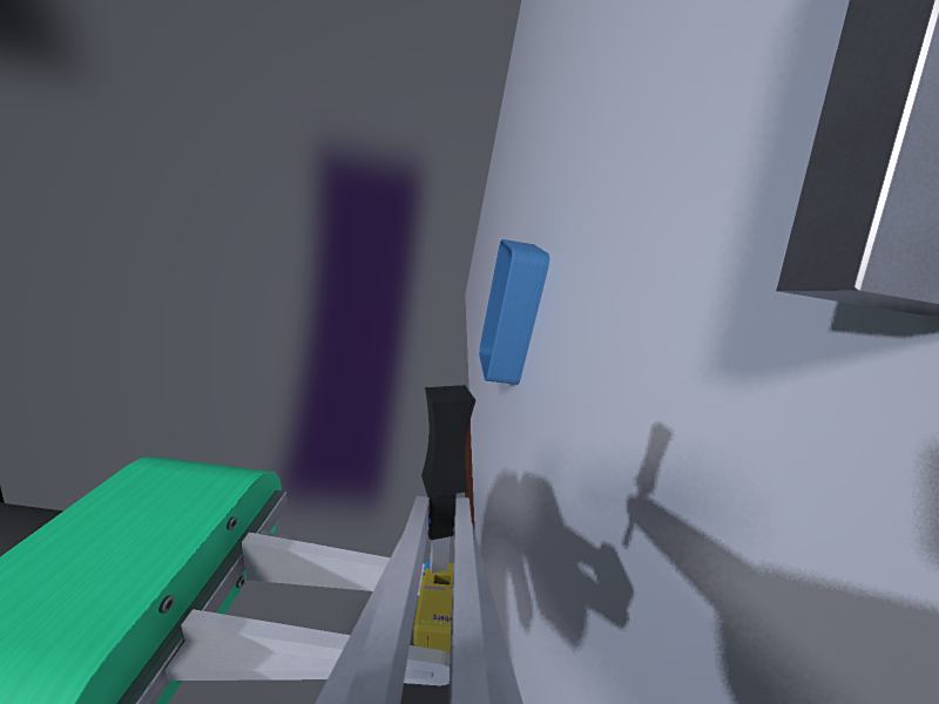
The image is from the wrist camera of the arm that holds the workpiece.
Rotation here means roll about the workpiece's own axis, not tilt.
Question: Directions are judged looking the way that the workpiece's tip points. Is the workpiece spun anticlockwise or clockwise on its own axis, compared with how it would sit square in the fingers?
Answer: Anticlockwise
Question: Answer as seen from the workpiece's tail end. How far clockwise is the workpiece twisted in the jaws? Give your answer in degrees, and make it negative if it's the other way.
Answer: -17
